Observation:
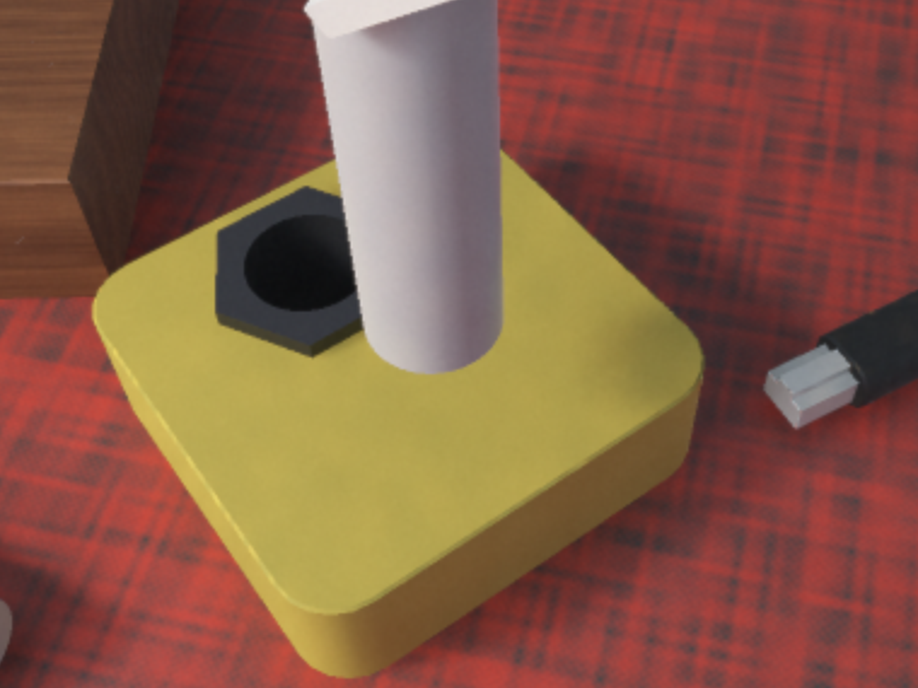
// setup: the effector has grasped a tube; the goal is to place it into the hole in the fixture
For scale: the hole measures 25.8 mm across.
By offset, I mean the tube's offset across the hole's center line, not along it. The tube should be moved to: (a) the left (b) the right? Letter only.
a
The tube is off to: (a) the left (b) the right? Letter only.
b
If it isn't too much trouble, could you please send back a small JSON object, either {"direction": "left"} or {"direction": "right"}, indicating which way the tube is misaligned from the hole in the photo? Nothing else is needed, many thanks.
{"direction": "right"}
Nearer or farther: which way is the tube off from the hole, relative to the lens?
Nearer
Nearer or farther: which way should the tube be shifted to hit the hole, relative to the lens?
Farther
